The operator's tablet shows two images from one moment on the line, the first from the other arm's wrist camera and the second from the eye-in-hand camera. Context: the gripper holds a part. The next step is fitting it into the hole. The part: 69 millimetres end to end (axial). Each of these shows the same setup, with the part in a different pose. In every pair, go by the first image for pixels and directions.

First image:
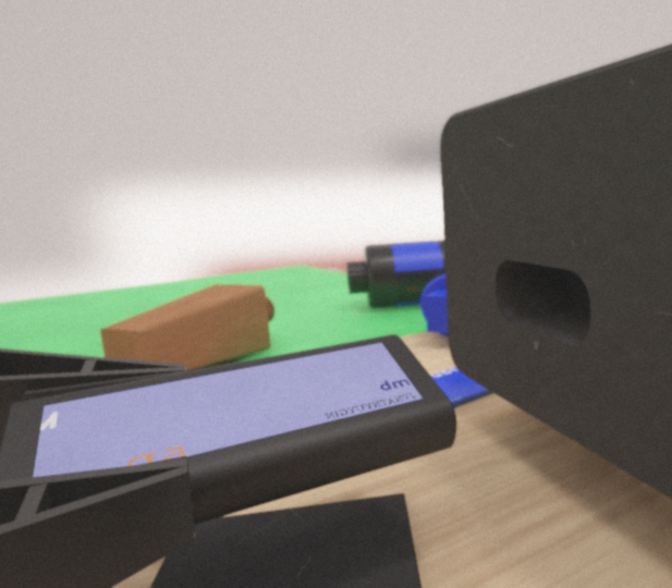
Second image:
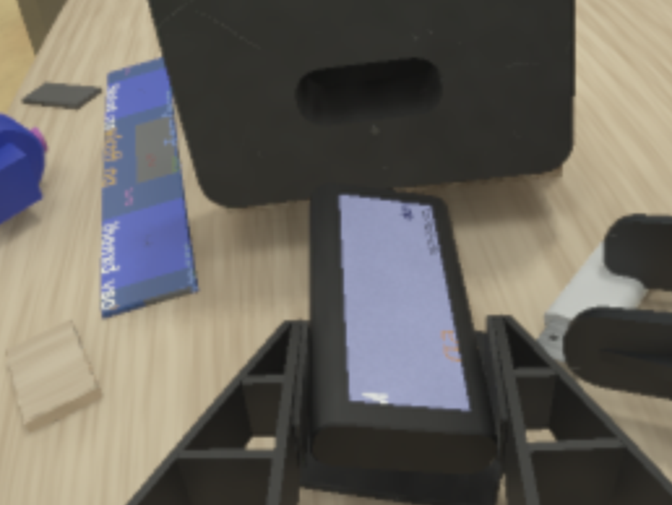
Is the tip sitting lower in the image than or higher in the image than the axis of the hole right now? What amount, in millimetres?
lower, 14.0 mm
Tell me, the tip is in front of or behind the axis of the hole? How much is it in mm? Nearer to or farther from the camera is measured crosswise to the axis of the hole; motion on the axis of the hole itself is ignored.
behind, 4.5 mm
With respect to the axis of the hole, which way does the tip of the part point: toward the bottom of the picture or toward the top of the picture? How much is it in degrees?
up, 1 deg
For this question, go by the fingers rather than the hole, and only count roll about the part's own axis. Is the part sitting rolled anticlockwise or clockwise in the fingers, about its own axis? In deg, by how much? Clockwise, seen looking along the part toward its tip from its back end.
clockwise, 13 deg

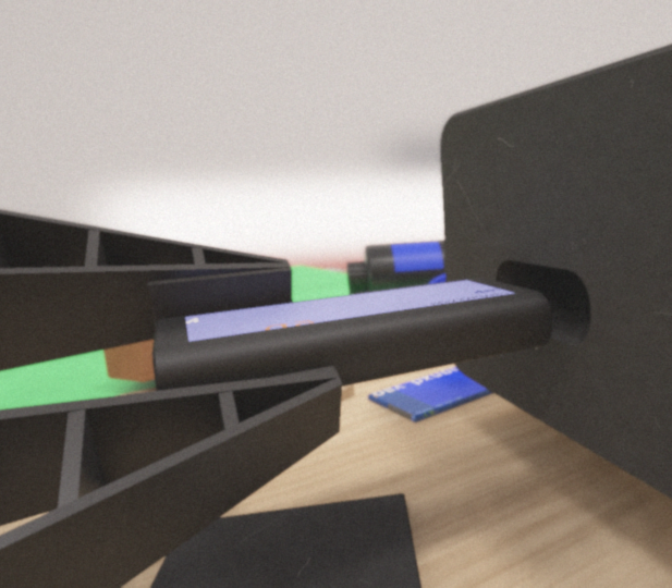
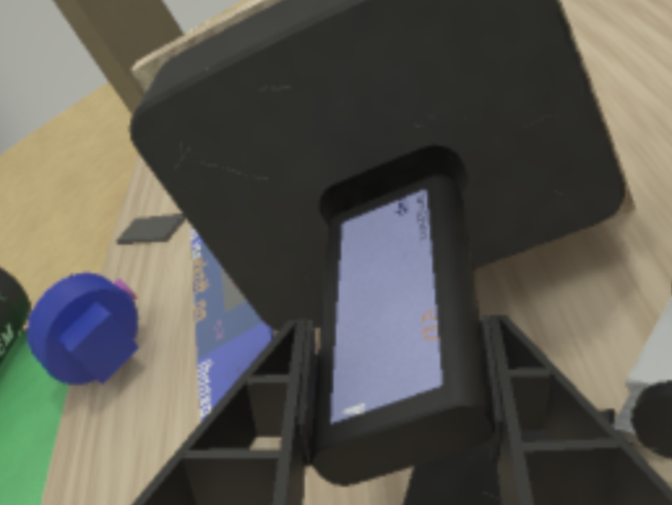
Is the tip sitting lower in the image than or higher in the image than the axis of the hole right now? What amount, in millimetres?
lower, 1.2 mm
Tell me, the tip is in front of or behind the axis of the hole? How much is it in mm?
behind, 0.3 mm
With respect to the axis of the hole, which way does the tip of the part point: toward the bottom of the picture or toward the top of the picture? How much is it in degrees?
0 deg
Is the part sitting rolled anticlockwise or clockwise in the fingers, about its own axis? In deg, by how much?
anticlockwise, 24 deg
